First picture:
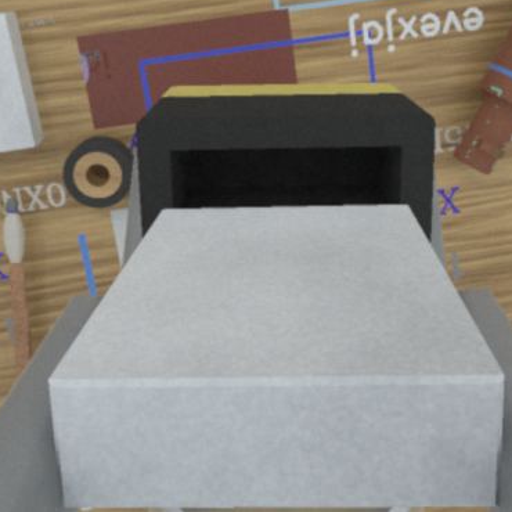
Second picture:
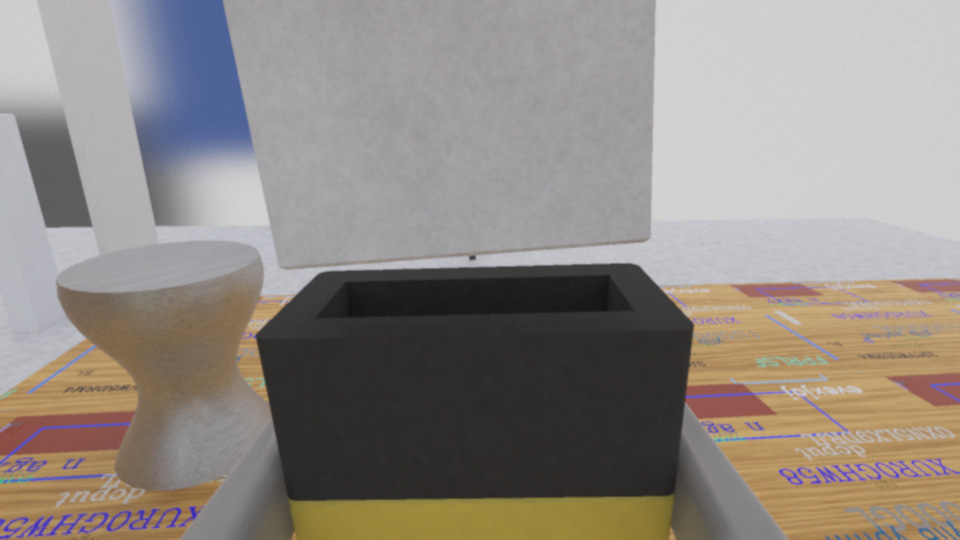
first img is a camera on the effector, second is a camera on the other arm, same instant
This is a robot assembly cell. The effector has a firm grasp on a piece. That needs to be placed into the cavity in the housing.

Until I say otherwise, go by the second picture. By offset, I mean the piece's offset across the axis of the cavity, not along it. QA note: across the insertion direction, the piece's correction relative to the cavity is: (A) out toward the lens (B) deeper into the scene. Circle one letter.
B

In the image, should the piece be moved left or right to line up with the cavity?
Right

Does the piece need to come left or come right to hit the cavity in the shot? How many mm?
Right, 1.0 mm

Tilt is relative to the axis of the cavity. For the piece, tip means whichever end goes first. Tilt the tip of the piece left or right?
Left

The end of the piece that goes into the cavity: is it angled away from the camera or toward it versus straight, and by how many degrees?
Toward the camera, 2°

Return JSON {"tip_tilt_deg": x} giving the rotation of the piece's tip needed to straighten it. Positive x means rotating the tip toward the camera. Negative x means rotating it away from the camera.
{"tip_tilt_deg": -2}
